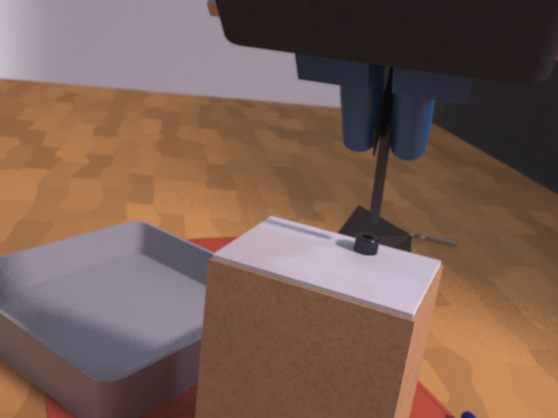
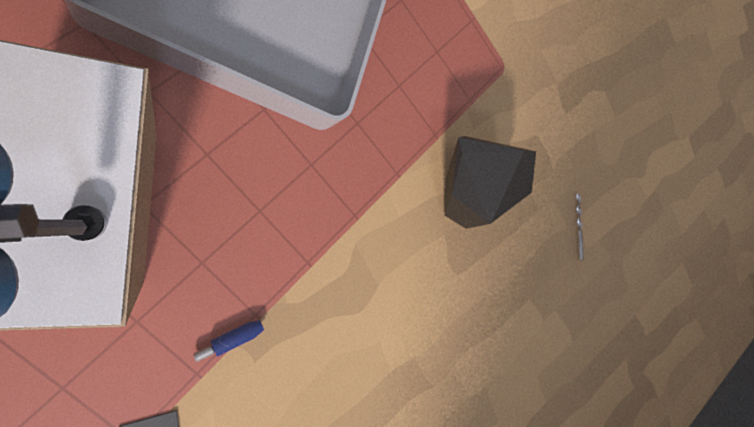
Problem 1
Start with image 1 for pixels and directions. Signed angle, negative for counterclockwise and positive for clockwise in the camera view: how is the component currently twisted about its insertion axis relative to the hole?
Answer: -7°
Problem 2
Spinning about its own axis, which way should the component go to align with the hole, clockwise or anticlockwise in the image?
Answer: It should go clockwise.
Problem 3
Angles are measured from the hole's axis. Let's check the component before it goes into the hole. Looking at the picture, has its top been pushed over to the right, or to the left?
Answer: Left
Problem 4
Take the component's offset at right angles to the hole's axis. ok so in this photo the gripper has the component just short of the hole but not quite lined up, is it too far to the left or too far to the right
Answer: too far to the right
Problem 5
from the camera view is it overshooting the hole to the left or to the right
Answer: to the right
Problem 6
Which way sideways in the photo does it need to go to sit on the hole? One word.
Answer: left
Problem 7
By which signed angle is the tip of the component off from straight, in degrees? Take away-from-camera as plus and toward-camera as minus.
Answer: +14°
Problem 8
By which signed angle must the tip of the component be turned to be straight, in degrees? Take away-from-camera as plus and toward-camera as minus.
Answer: -14°
